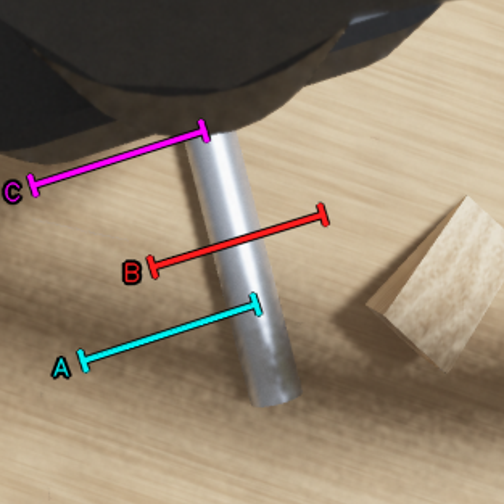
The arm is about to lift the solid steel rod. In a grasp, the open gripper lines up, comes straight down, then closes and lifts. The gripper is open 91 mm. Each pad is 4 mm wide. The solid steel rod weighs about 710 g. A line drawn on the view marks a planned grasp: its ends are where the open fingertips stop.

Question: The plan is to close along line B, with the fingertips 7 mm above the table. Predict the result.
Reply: It's held firmly, and lifts cleanly.
